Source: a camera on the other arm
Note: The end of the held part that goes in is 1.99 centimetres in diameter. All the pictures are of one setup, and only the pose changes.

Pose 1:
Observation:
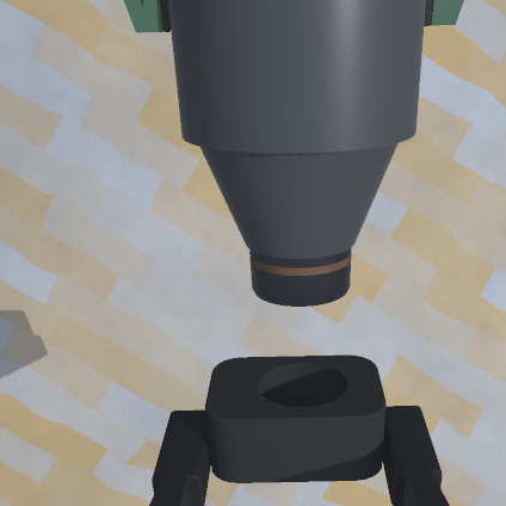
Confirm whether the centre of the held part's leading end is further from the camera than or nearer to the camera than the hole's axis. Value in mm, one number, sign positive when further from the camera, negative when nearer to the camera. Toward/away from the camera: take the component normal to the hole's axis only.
0

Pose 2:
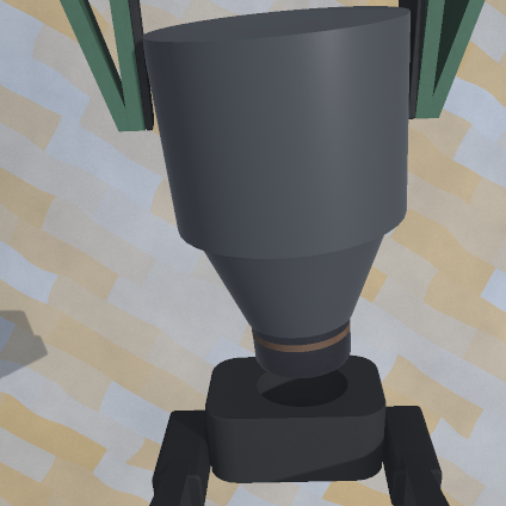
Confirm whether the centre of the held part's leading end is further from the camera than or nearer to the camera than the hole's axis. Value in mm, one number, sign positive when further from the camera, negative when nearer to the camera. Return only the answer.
-4

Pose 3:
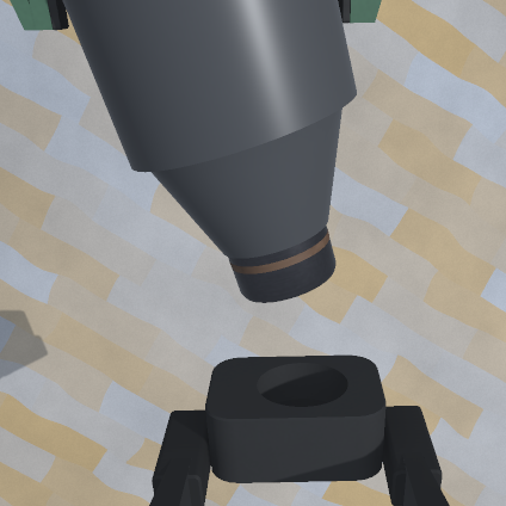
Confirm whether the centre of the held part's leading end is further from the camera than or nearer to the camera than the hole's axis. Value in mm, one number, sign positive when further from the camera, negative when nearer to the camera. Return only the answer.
-1

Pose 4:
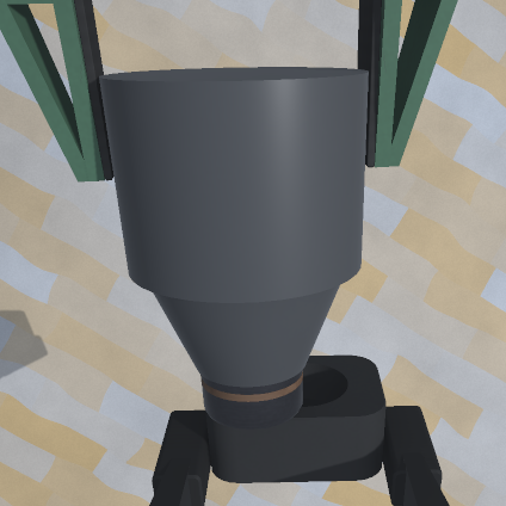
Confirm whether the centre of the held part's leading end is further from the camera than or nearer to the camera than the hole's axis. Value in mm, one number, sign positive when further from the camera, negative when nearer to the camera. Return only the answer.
-13

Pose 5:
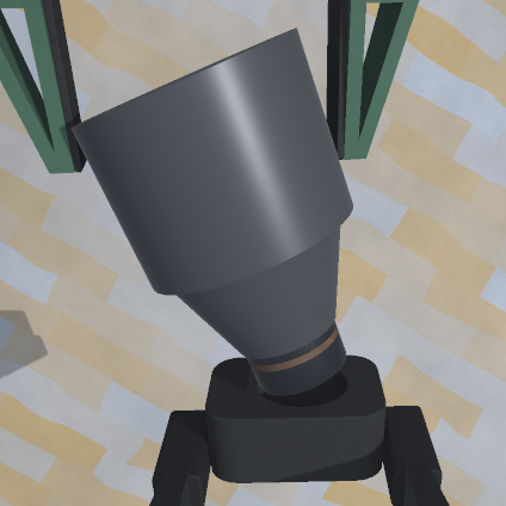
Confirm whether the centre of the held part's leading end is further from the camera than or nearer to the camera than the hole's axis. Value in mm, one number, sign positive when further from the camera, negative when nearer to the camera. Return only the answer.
-2

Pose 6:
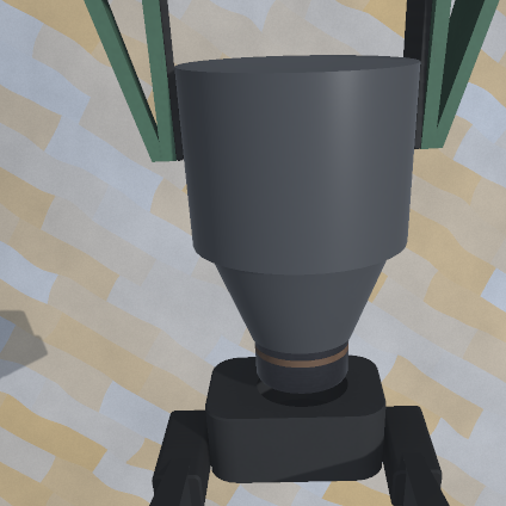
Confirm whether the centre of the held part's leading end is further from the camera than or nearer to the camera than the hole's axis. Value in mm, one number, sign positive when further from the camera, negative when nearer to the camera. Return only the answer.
0

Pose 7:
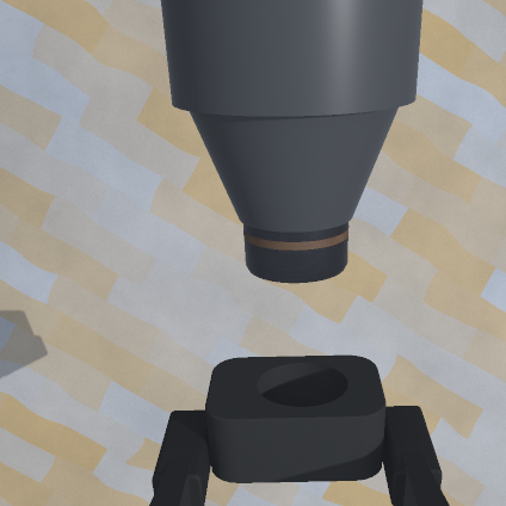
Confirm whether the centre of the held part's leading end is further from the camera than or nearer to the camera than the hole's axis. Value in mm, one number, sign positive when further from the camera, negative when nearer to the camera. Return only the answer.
-2

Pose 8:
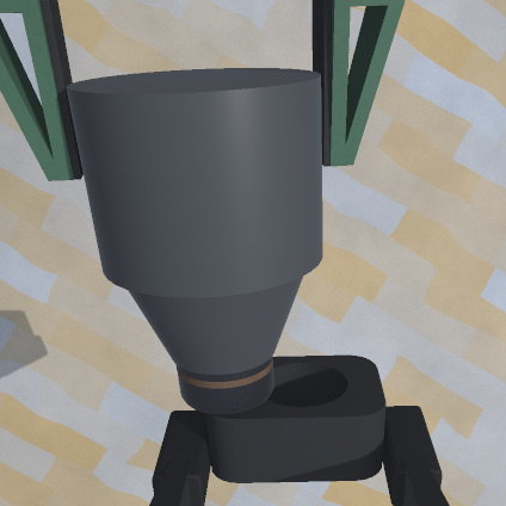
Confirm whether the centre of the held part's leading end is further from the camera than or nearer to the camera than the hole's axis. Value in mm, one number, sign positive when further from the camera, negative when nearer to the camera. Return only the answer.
-4
